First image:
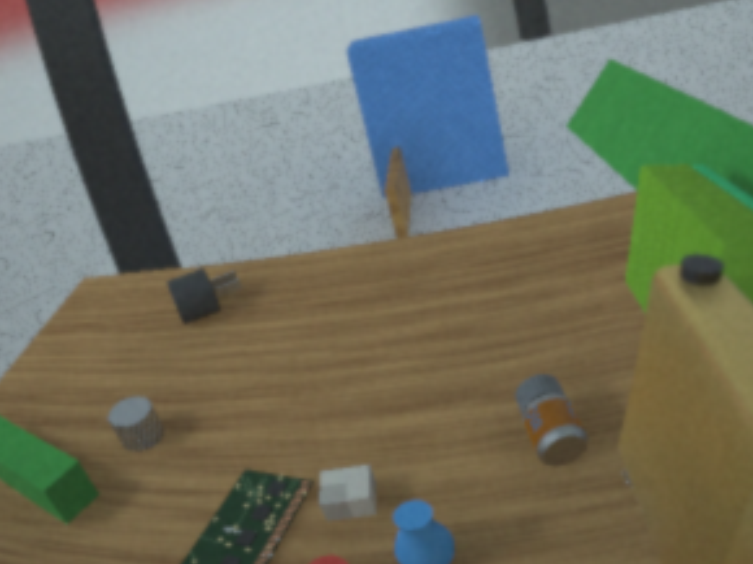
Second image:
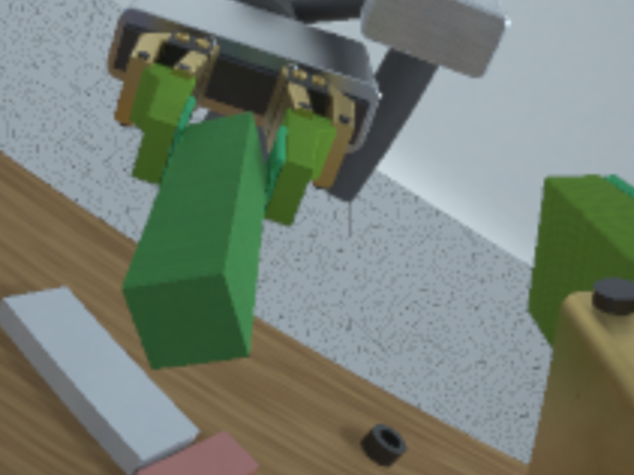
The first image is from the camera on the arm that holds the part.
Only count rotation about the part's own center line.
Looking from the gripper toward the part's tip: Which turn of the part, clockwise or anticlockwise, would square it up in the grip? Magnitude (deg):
Anticlockwise, 31.0 degrees

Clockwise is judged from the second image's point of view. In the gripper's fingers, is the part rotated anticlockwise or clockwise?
Anticlockwise
